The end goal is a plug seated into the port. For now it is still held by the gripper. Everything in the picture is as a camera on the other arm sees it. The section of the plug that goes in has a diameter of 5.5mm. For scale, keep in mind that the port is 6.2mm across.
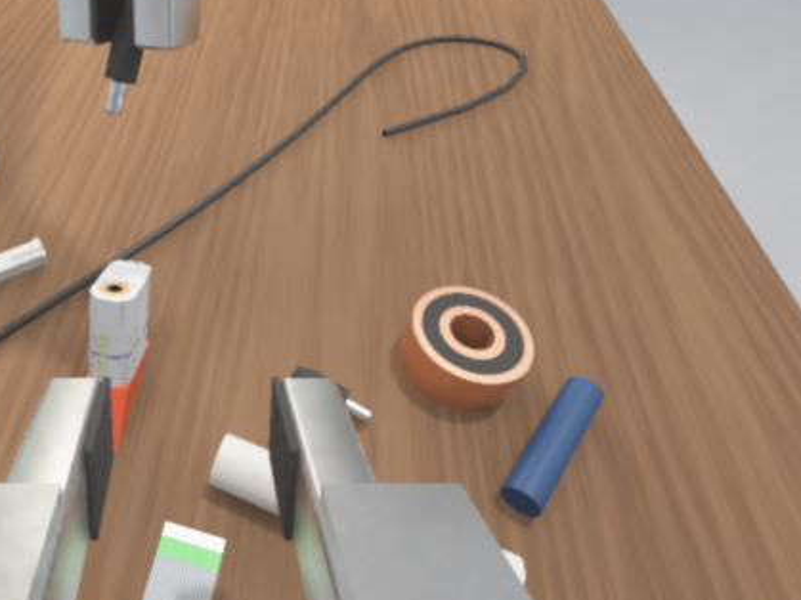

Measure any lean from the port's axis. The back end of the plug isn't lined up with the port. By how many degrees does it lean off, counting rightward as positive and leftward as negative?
+10.3°

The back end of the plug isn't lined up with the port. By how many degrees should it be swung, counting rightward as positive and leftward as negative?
-10.3°

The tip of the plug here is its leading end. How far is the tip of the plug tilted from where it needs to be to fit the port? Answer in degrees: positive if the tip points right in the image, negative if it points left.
-10.3°

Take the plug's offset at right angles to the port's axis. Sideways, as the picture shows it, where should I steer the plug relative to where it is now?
Further right

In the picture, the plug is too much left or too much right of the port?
Too much left

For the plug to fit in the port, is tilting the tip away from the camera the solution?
Yes

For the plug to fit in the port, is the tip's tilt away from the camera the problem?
No

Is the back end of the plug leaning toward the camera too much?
No
